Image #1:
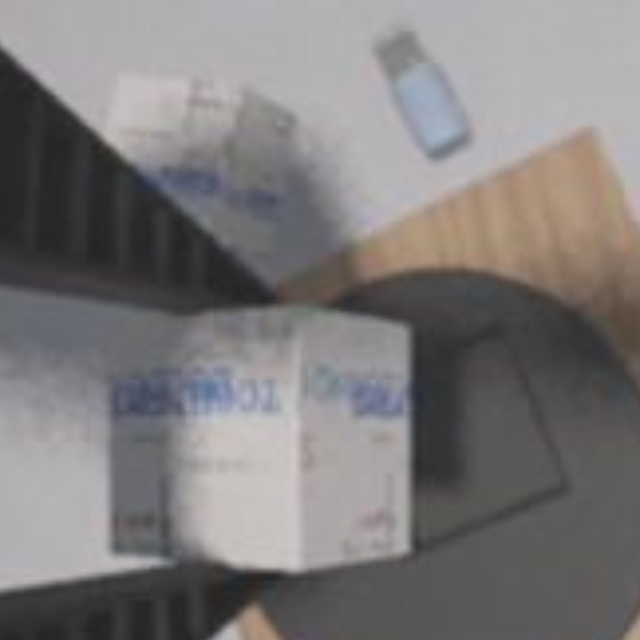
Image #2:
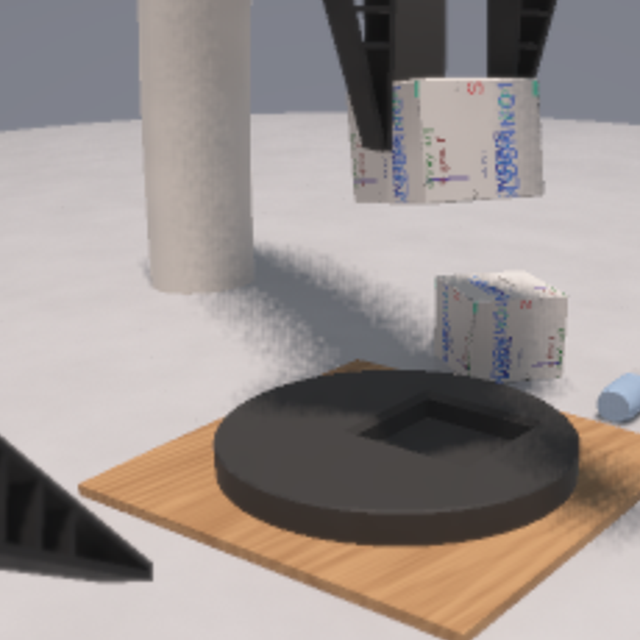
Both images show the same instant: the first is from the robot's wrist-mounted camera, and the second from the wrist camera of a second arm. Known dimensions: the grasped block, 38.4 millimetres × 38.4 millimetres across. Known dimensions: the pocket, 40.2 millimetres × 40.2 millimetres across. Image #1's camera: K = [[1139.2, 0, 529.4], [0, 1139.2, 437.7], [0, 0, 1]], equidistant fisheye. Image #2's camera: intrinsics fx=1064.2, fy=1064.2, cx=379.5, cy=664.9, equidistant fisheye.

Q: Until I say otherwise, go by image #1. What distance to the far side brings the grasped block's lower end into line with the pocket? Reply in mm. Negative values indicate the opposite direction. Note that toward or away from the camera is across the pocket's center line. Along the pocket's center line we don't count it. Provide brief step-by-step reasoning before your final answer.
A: Image #1: leading end at (315, 438), pocket at (452, 439)
Image #2: leading end at (447, 198), pocket at (445, 425)
Let g be the gap along the axis, d the offset away from image #1's camera, and s the offset downward in image #1
s ≈ -0.2 mm
In image #1 it looks 24.2 mm out along the axis: 0.32 g + 0.95 d = 24.2
In image #2 it looks 65.1 mm out along the axis: 0.93 g + 0.31 d - 0.21 s = 65.1
Solving: g = 69.2 mm, d = 2.2 mm
Answer: -2.2
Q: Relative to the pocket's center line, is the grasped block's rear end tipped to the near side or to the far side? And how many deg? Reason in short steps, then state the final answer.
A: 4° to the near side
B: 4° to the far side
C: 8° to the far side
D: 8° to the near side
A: If it were straight, the grasped block would be seen about 26° from end-on
It's seen about 34° from end-on
Its rear end leans 34 - 26 = 8° to the far side, so its leading end points to the near side
Answer: C
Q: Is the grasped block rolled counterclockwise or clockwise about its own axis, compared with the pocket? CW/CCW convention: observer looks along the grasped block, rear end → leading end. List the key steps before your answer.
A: Across its leading end, its midline runs from (316, 543) to (316, 334)
Matched to the pocket, that would run from (350, 536) to (283, 344)
So it's rolled about 23° clockwise
Answer: clockwise
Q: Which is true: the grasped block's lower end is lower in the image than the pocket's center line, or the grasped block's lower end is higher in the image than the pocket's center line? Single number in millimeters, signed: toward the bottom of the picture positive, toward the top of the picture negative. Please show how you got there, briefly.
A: Leading end at (315, 438), pocket at (452, 439)
Gap along the axis ≈ 69.7 mm
Pushed straight in, it lands at (444, 439)
Its miss has a component of 0.8 px toward the top of the picture
Scale that way ≈ 4.27 px/mm
Offset = 0.8 / 4.27 = 0.2 mm
Answer: -0.2
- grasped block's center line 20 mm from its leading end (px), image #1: (247, 438)
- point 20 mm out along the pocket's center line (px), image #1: (422, 439)
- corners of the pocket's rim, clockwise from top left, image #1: (349, 395), (495, 326), (561, 486), (409, 550)
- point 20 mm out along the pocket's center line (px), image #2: (446, 363)
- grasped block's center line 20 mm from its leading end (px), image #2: (443, 129)
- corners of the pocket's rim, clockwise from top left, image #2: (352, 430), (428, 393), (535, 422), (464, 463)
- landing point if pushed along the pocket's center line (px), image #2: (442, 423)
